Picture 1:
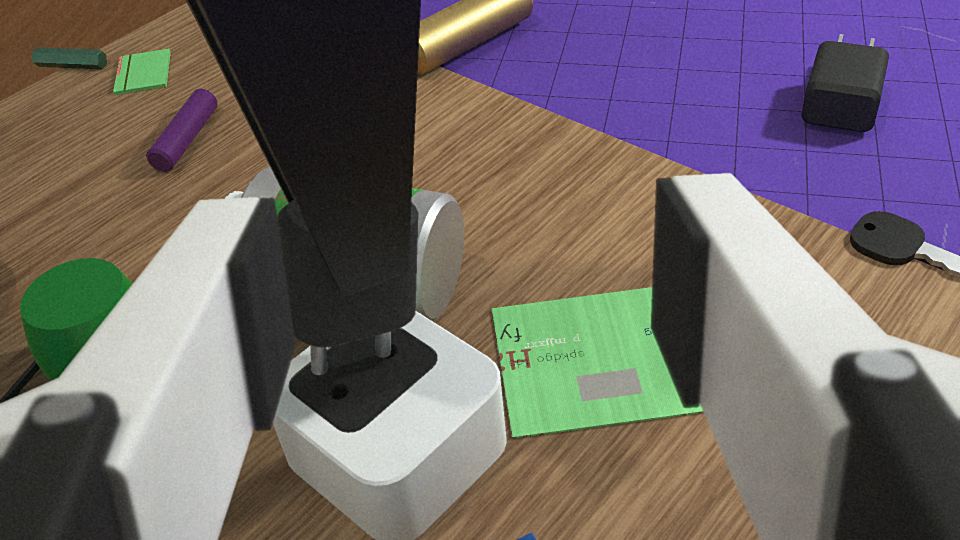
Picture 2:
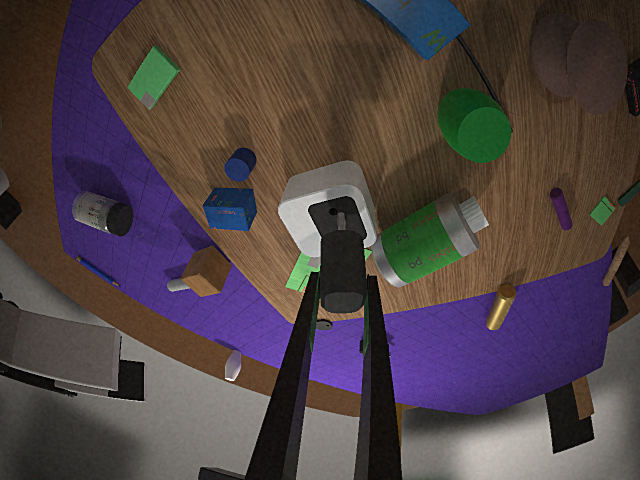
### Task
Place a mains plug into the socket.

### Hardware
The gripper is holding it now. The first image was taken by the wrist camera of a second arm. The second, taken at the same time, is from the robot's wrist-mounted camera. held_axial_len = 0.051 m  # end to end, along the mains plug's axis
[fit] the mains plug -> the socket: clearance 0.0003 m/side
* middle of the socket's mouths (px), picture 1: [363, 370]
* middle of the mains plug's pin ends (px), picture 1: [351, 362]
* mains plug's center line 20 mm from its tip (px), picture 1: [350, 305]
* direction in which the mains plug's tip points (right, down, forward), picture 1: [-0.06, 0.82, 0.56]
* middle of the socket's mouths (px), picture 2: [338, 223]
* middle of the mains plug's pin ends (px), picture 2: [340, 224]
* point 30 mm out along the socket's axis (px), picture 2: [335, 259]
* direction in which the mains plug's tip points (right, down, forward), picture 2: [0.02, -0.82, 0.57]
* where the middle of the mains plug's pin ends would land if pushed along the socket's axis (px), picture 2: [341, 220]
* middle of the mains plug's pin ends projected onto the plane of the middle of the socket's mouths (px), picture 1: [353, 370]
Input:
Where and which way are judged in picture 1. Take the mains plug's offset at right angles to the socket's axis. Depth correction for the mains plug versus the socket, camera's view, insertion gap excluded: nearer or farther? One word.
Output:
nearer
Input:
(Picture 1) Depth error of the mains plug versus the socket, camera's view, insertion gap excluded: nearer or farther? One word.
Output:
farther
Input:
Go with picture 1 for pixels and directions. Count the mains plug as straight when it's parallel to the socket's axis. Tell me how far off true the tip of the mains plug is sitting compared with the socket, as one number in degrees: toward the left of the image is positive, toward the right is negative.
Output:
10°
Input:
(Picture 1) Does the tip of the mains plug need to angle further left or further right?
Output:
Further right
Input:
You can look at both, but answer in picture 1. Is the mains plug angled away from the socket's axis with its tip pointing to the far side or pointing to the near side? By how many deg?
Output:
near side, 7°
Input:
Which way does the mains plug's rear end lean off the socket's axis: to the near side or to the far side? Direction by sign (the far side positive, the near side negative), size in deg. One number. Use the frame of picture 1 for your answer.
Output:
7
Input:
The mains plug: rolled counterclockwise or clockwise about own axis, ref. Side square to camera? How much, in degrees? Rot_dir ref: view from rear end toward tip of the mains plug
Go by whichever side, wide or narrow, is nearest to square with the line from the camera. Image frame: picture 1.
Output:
counterclockwise, 20°
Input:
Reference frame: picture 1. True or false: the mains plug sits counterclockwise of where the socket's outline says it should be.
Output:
False.
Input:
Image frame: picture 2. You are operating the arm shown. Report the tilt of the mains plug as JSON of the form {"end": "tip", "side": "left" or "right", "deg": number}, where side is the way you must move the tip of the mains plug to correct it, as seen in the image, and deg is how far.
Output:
{"end": "tip", "side": "right", "deg": 5}
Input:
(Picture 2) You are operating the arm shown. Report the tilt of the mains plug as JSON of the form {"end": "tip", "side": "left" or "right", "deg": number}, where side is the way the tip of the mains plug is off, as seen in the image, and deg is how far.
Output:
{"end": "tip", "side": "left", "deg": 5}
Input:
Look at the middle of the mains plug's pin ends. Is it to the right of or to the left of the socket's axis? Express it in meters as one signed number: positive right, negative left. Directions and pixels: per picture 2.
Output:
0.0015
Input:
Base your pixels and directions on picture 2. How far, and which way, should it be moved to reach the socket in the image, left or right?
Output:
1.5 mm left
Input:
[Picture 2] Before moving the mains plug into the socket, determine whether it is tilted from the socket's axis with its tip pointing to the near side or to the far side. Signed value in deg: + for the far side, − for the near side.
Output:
-11
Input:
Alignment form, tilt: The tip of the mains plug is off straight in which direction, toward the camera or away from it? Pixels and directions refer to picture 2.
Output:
The tip is off straight by 11° toward the camera.
